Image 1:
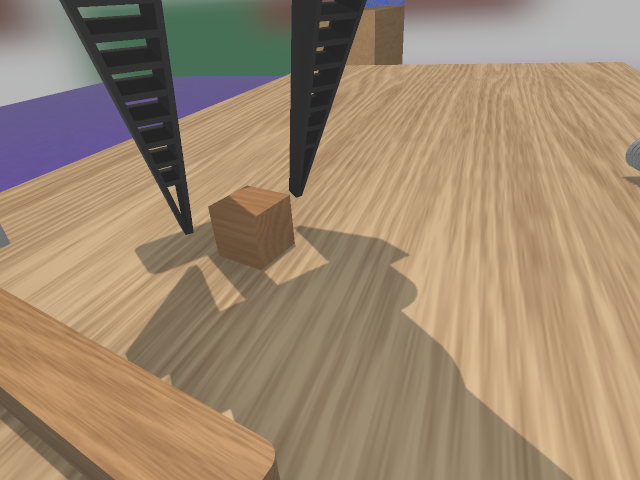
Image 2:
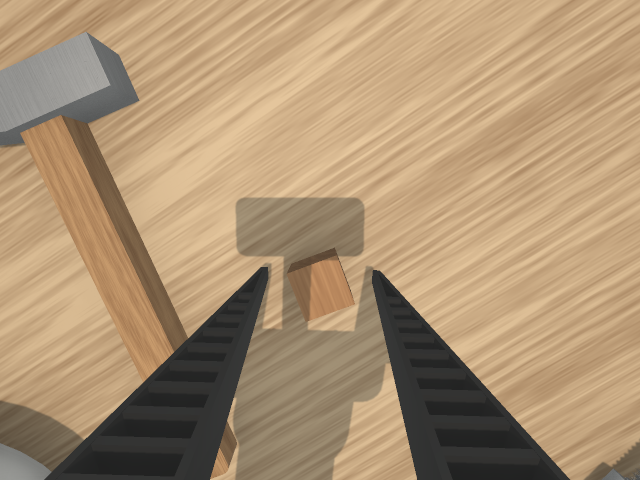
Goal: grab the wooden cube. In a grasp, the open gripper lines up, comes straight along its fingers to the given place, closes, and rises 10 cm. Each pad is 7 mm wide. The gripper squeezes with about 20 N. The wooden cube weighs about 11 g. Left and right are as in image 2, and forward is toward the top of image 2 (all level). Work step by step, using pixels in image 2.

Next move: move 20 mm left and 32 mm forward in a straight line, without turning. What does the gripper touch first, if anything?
Path of the gripper's tip: (320, 274) to (280, 213)
Height above the table: 20 mm to 20 mm
Nothing is in the way.
Answer: Nothing
